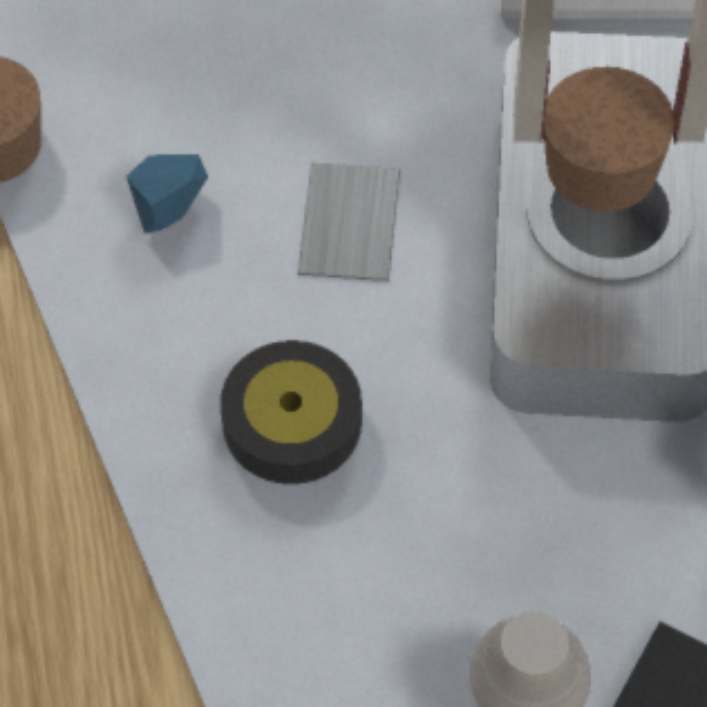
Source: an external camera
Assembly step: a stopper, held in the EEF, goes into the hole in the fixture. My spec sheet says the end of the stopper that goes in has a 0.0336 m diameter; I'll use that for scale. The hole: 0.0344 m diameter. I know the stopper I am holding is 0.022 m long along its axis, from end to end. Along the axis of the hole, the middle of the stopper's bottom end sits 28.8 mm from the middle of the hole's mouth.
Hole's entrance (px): (610, 208)
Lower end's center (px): (602, 165)
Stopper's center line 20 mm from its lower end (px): (608, 123)
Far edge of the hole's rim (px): (617, 160)
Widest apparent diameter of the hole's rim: 119 px
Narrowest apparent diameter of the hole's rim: 97 px
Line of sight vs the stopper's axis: 35 degrees
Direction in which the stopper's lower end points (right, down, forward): [0.04, 0.55, 0.84]
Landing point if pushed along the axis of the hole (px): (594, 222)

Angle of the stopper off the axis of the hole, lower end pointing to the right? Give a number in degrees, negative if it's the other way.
0

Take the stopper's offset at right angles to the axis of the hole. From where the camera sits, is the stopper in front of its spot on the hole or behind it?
in front

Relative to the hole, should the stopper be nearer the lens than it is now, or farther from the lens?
Farther
